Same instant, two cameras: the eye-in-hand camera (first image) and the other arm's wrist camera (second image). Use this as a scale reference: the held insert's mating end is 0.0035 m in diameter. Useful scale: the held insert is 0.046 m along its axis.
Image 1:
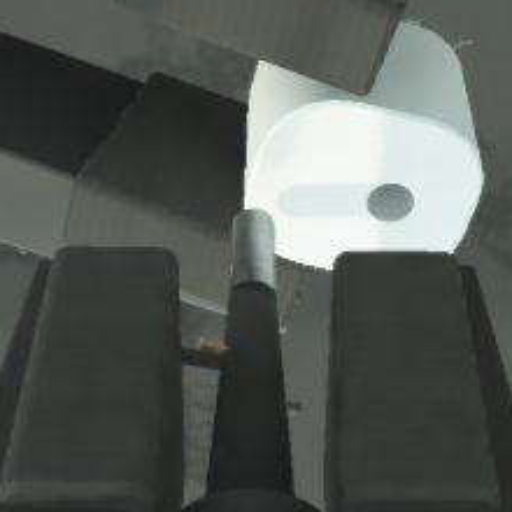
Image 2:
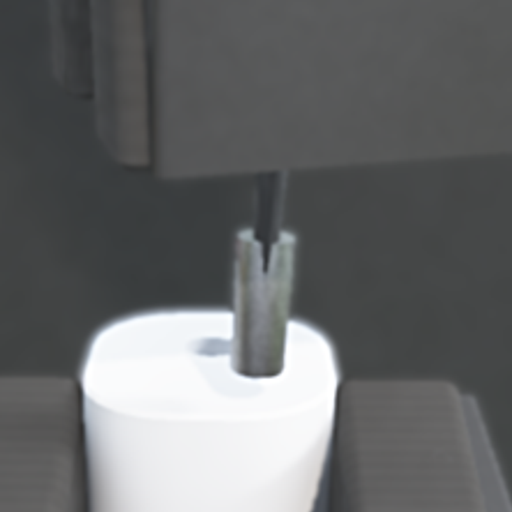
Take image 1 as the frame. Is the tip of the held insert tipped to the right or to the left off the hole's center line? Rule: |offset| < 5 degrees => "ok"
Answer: ok

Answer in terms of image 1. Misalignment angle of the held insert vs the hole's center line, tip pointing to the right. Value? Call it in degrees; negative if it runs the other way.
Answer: -0.5

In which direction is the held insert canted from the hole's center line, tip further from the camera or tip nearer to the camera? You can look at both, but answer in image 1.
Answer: Nearer

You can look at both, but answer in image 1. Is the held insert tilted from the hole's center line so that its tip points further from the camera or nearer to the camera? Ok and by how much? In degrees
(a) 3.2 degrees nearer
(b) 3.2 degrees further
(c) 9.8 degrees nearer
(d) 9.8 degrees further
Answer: a
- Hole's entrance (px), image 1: (390, 203)
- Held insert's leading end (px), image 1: (253, 223)
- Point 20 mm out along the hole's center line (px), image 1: (408, 368)
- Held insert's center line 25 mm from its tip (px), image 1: (251, 462)
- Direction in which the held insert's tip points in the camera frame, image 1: [0.00, -0.62, 0.79]
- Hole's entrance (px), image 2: (211, 346)
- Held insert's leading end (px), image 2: (257, 369)
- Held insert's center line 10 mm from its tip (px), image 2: (267, 216)
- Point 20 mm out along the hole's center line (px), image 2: (212, 66)
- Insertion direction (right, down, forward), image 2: [0.00, 0.94, 0.34]
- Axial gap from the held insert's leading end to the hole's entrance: 2.8 mm
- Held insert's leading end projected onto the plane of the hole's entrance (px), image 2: (256, 409)
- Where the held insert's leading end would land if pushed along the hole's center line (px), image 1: (254, 203)
